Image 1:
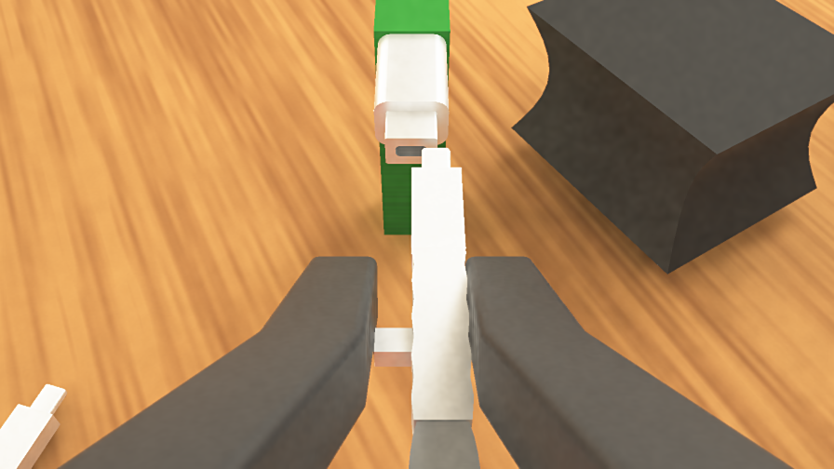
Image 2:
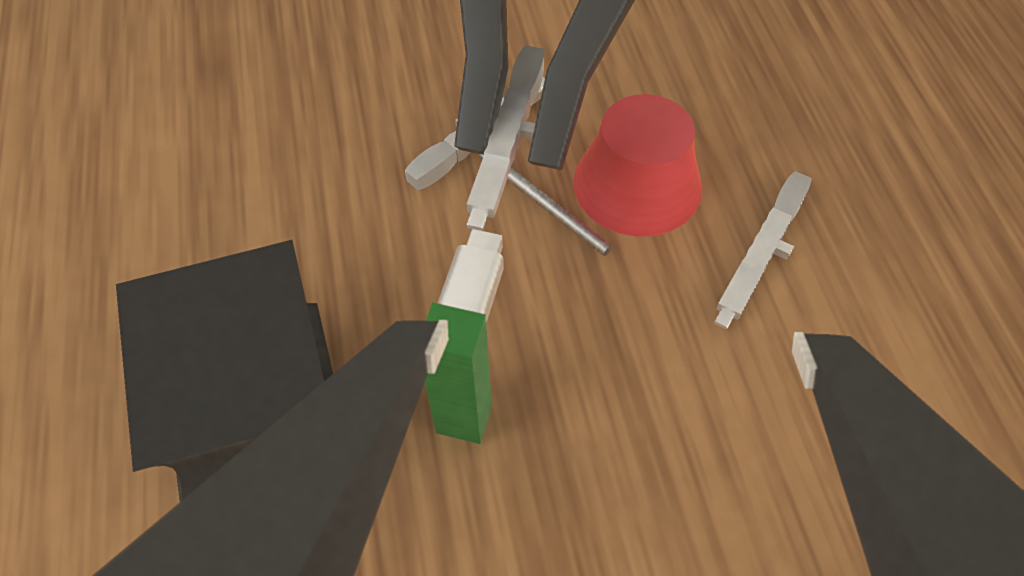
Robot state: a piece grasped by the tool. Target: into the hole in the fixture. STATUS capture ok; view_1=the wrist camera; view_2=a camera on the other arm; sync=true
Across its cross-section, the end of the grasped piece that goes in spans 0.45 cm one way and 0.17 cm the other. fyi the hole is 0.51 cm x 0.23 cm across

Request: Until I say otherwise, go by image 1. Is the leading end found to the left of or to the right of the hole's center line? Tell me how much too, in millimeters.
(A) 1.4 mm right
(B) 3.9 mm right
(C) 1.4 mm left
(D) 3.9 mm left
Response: B
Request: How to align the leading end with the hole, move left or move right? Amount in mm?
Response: left, 3.9 mm
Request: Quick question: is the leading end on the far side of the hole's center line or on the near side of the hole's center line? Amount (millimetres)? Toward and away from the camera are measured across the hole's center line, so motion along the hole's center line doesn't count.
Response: near side, 1.3 mm
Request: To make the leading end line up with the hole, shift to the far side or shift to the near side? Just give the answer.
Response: far side
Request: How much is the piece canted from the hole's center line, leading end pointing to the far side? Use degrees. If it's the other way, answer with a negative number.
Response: 0
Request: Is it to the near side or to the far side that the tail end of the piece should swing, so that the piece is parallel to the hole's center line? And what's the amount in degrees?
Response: 0°
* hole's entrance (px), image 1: (411, 151)
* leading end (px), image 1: (435, 151)
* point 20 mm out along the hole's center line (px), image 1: (410, 246)
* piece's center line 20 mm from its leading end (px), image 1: (438, 248)
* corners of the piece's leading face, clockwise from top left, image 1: (421, 147), (449, 147), (449, 155), (421, 155)
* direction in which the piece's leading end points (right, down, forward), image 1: [0.00, -0.76, 0.65]
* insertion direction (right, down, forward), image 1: [0.00, -0.76, 0.65]
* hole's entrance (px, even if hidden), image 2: (487, 238)
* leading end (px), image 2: (474, 227)
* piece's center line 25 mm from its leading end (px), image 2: (499, 157)
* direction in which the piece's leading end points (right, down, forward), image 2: [-0.25, 0.83, -0.50]
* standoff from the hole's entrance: 1.5 mm
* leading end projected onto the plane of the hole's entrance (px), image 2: (472, 232)
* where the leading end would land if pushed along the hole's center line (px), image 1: (435, 145)
